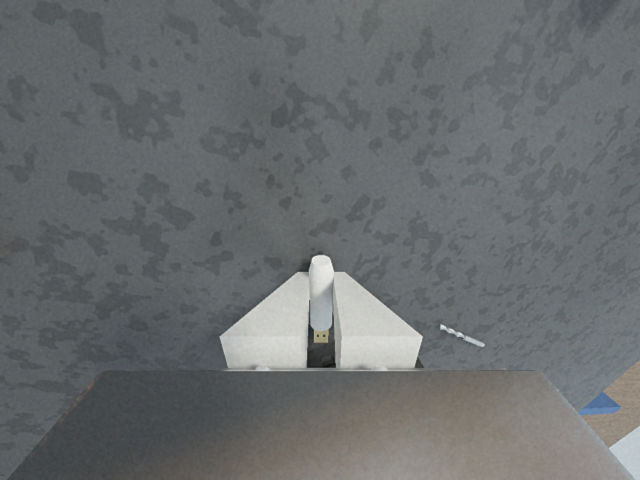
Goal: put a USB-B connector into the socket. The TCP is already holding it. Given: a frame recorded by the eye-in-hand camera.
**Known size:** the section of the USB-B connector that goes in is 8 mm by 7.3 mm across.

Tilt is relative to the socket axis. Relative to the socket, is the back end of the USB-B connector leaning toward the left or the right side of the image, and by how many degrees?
Toward the right side, 12 degrees

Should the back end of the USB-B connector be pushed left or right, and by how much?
Left, 12°

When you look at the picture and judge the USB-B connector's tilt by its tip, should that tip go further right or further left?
The tip should go further right.

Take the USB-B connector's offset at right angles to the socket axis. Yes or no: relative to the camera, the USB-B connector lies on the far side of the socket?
Yes

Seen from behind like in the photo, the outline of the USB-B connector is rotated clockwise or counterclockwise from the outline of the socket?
clockwise

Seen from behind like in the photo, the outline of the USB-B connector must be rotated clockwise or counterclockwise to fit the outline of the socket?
counterclockwise
